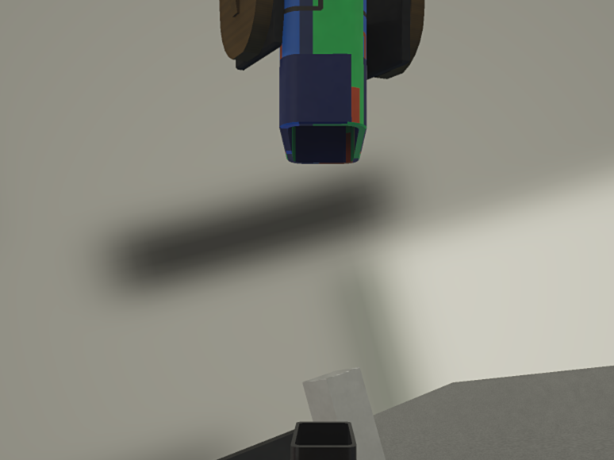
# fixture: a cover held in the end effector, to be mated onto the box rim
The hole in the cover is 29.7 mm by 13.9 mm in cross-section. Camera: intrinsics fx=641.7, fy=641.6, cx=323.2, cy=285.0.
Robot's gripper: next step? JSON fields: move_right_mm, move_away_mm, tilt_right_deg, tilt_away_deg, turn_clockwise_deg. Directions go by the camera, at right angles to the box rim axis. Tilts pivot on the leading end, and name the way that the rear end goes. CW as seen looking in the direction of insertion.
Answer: {"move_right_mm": 0.1, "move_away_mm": -0.2, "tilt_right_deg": 0, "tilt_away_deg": 0, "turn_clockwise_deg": 0}

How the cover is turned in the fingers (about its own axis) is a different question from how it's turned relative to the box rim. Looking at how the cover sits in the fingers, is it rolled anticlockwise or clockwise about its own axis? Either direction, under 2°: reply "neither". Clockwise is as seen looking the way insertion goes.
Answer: Clockwise

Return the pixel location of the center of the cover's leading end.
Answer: (323, 146)

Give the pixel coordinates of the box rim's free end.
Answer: (323, 432)

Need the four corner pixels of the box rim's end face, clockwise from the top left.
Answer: (296, 421), (350, 421), (357, 447), (290, 447)

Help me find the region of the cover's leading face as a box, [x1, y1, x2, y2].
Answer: [277, 123, 368, 164]

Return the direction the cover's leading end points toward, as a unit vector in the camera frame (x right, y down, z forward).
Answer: [0.00, 1.00, -0.04]

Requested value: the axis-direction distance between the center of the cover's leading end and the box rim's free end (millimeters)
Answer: 60 mm

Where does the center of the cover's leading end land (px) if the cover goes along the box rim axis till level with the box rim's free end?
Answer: (323, 432)

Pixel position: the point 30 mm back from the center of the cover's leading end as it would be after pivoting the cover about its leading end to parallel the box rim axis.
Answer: (323, 7)
